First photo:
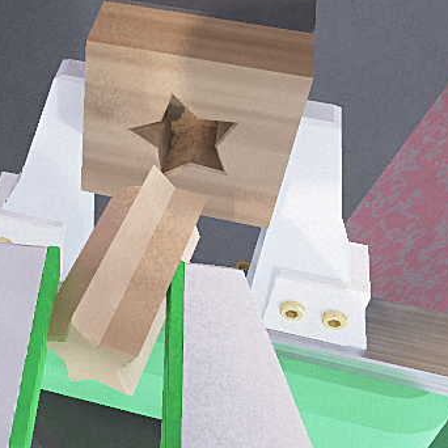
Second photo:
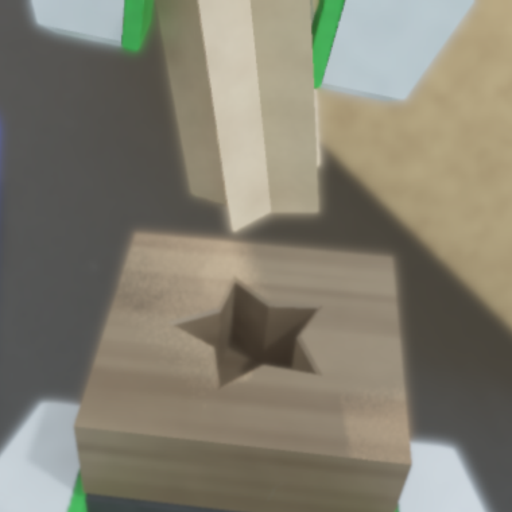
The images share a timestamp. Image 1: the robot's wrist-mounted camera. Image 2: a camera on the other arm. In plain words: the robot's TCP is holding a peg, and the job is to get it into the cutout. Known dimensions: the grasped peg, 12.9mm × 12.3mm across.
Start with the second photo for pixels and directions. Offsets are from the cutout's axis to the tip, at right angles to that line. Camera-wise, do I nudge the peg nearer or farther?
nearer
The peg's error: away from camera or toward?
Away from the camera.
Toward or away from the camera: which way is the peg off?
Away from the camera
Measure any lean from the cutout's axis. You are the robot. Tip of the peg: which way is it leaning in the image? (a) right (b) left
a
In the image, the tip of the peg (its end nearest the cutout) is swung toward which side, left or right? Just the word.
right
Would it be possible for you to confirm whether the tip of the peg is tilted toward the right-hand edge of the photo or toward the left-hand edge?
It is tilted toward the right-hand edge.
